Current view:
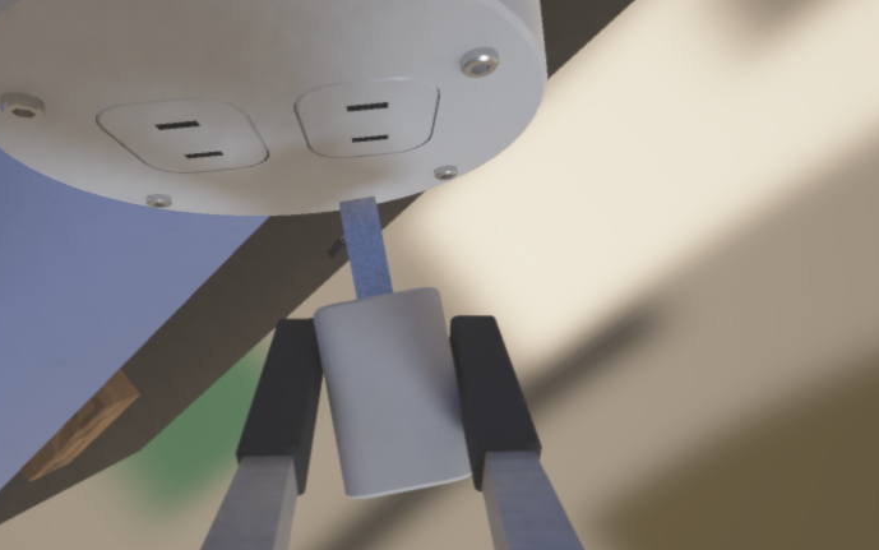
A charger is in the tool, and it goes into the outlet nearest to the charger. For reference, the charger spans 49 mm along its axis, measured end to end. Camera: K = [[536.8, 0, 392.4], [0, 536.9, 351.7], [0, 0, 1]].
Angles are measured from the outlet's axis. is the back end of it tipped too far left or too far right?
right

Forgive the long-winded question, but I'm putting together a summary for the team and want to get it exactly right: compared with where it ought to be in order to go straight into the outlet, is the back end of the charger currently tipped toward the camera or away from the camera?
Toward

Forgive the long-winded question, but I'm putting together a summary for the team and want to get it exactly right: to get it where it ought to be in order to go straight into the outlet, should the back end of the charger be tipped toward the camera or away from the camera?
Away

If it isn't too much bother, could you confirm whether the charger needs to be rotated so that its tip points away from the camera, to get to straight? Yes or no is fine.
No

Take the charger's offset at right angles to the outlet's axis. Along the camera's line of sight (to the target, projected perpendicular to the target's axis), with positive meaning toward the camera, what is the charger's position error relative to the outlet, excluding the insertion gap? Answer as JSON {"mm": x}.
{"mm": -4}

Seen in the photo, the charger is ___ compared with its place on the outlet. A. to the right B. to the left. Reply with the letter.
B
